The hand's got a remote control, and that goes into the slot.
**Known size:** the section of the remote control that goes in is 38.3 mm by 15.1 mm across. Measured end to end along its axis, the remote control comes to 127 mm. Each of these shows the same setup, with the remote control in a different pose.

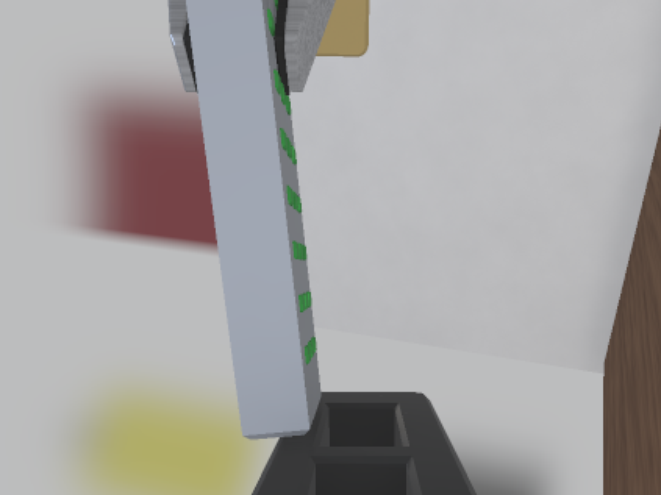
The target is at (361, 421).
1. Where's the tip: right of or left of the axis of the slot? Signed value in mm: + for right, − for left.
-18.8
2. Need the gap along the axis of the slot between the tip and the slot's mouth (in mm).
0.8 mm

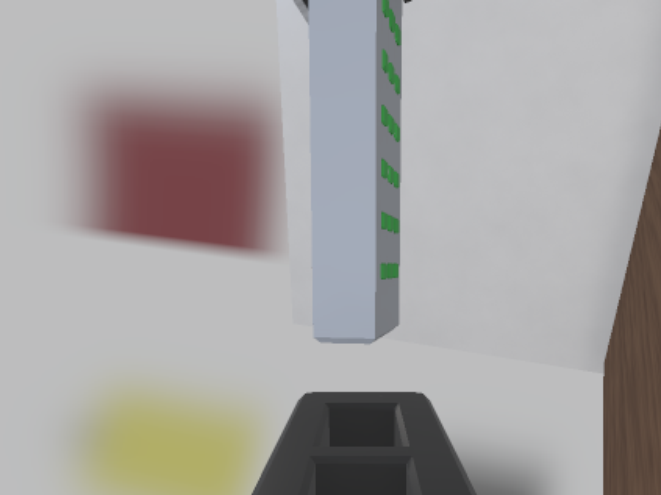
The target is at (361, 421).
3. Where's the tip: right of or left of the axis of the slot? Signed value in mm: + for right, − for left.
-0.3
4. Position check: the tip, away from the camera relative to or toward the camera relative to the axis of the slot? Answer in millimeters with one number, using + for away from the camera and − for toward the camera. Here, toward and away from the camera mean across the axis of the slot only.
+12.0
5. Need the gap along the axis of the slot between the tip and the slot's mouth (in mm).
20.6 mm

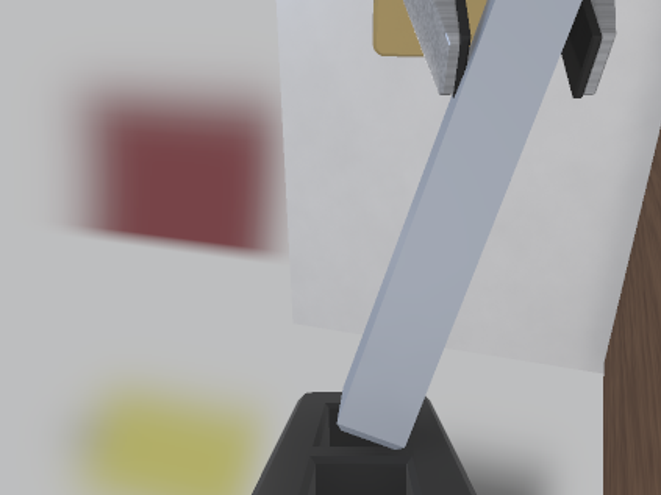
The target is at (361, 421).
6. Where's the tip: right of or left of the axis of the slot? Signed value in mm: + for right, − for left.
+1.6
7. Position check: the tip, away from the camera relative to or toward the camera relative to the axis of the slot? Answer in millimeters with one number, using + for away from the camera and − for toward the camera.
-8.5
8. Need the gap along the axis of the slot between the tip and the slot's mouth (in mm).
2.6 mm
